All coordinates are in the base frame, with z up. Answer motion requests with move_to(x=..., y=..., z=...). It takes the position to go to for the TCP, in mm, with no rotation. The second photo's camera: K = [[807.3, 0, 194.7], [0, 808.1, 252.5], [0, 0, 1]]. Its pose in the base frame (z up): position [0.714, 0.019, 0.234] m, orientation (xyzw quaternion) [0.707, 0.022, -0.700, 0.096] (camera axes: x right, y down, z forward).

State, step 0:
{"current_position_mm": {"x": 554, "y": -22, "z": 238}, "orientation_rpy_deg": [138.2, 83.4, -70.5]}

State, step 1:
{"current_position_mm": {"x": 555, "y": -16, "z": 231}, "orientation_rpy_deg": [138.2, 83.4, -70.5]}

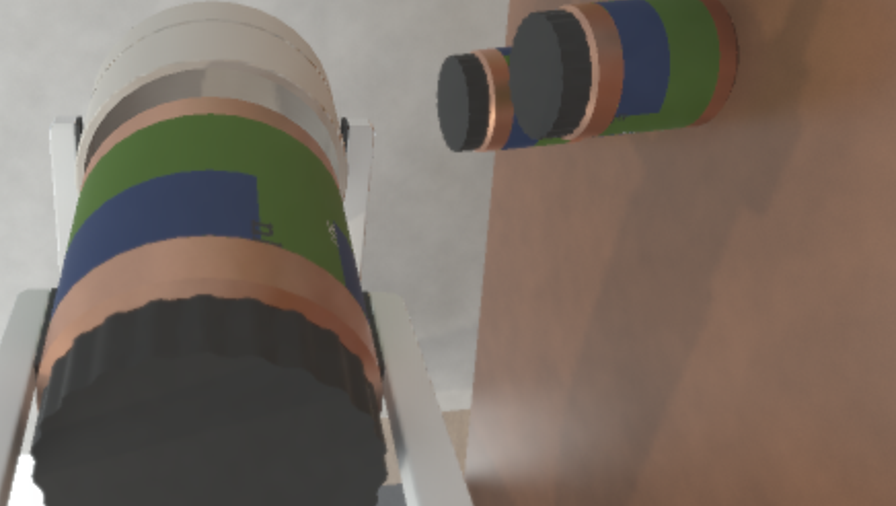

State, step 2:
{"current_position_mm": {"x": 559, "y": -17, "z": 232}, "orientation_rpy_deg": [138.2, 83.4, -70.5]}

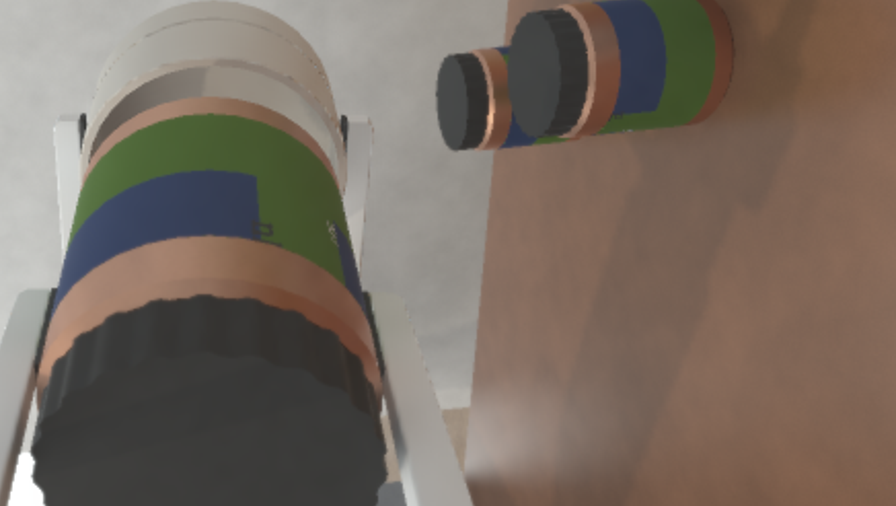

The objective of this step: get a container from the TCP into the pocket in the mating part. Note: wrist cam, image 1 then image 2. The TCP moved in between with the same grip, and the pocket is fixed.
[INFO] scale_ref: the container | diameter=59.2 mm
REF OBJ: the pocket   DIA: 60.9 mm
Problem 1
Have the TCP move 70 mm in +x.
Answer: move_to(x=629, y=-17, z=232)

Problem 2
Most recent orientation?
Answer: [138.2, 83.4, -70.5]
